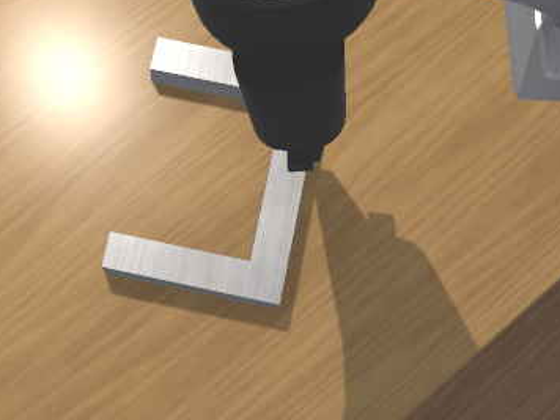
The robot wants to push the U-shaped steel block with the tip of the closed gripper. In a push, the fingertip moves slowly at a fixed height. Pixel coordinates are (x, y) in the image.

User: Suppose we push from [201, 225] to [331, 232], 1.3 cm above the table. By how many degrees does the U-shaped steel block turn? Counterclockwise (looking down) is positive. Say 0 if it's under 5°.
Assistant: 23
